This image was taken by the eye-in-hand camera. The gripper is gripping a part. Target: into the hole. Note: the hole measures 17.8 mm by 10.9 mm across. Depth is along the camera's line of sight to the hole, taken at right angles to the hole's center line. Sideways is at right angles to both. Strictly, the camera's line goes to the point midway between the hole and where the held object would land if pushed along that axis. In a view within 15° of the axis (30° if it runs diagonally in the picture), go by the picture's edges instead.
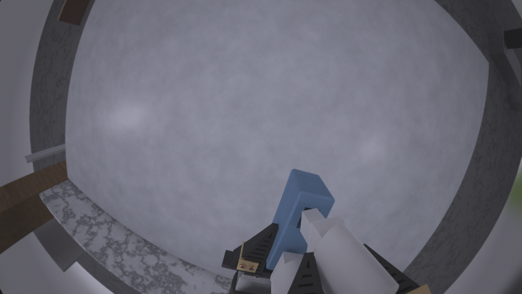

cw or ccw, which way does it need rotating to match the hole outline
cw

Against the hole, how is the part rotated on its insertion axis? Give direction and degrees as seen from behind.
Anticlockwise 17°

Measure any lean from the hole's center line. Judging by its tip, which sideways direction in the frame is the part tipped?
Left

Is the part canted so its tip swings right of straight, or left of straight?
Left

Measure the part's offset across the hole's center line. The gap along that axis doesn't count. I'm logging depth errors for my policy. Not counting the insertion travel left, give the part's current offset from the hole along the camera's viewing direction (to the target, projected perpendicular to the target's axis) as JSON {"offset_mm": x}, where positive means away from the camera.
{"offset_mm": -3}

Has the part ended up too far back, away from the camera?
No

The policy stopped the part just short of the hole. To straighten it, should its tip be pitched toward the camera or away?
Its tip should be pitched away from the camera.
